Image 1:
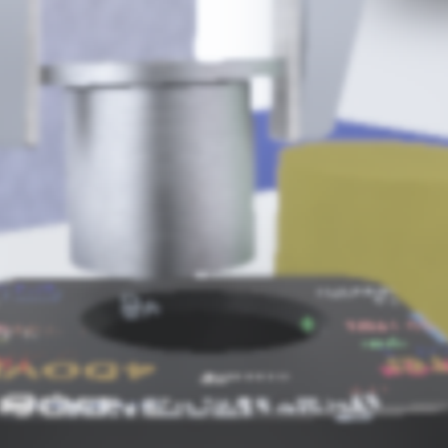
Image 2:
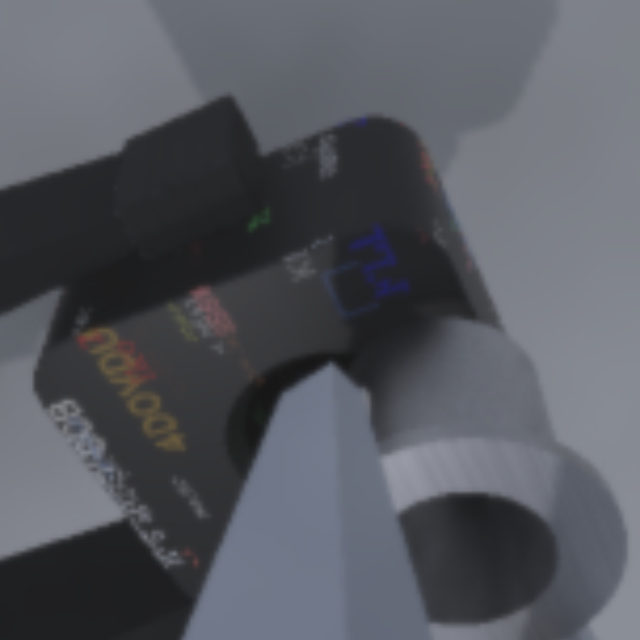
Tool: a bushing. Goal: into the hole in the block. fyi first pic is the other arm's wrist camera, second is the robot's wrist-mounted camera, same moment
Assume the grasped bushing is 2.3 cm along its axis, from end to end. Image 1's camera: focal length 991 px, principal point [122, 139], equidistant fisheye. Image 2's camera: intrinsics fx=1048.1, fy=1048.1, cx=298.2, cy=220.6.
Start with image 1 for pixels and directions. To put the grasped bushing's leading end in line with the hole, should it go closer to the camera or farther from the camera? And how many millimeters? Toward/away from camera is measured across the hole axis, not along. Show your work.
Image 1: leading end at [162, 257], hole at [205, 317]
Image 2: leading end at [440, 399], hole at [336, 438]
Let g be the gap along the axis, d the offset away from image 1's camera, and s the offset to the right in image 1
s ≈ -4.7 mm
In image 1 it looks 7.0 mm out along the axis: 0.97 g + 0.25 d + 0.01 s = 7.0
In image 2 it looks 11.4 mm across the axis (right is positive): 0.95 d + 0.3 s = 11.4
Solving: g = 3.8 mm, d = 13.5 mm
Answer: Closer, 13.5 mm
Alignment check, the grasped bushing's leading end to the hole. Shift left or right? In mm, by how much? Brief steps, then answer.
Leading end at [162, 257], hole at [205, 317]
Gap along the axis ≈ 3.7 mm
Pushed straight in, it lands at [162, 288]
Its miss has a component of 42.6 px left
Scale that way ≈ 9.12 px/mm
Offset = 42.6 / 9.12 = 4.7 mm
Answer: Right, 4.7 mm
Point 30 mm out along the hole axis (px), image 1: [207, 23]
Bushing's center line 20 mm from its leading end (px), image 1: [157, 83]
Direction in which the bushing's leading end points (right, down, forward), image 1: [0.04, 1.00, 0.09]
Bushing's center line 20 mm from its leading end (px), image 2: [460, 539]
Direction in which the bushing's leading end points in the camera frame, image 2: [0.02, -0.50, 0.87]
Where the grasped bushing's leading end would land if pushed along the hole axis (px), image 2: [436, 377]
